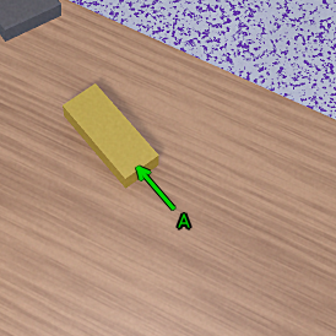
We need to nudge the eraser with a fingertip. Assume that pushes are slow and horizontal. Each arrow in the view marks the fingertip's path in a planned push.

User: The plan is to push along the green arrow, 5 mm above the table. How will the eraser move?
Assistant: It slides along with almost no turn.
